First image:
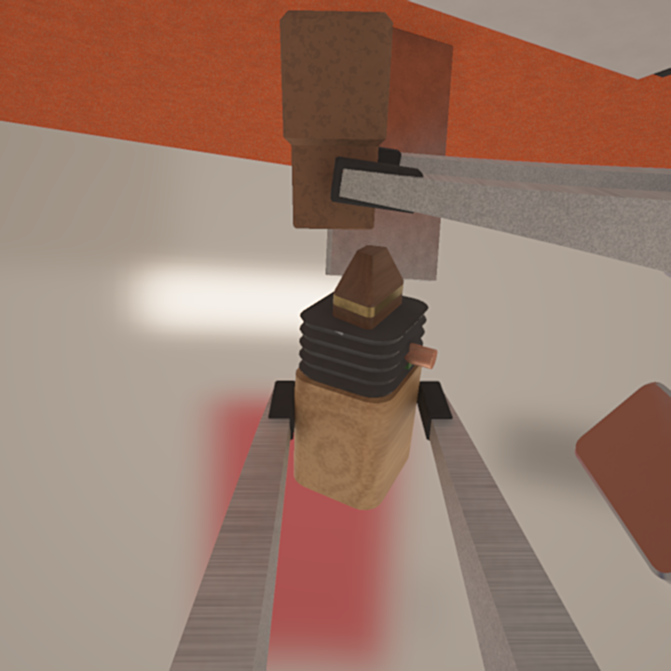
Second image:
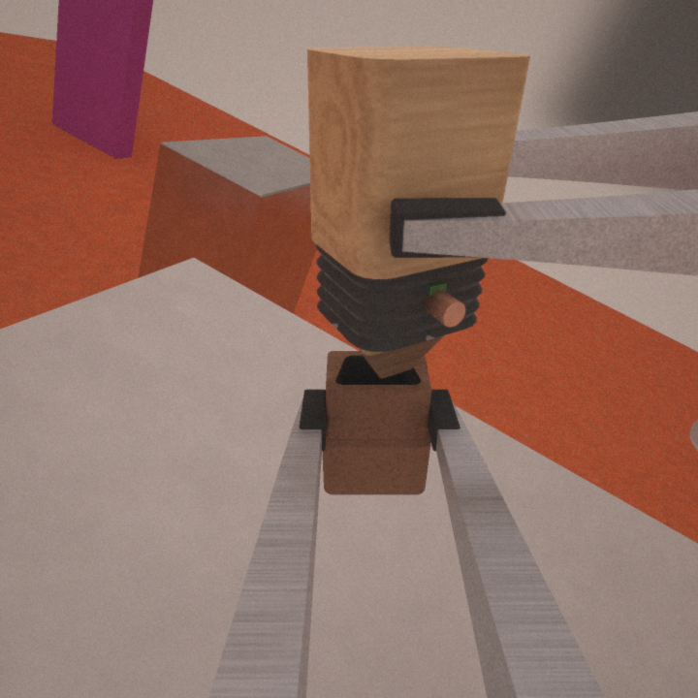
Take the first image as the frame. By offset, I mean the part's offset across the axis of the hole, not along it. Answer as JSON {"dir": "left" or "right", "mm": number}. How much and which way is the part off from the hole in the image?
{"dir": "right", "mm": 9}
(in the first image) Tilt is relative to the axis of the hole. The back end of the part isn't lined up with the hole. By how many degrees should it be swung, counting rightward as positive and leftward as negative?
+2°
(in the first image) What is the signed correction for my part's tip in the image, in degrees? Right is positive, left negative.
-2°
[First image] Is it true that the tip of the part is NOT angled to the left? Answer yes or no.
yes
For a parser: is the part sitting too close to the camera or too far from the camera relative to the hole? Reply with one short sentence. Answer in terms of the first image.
It is too close to the camera.
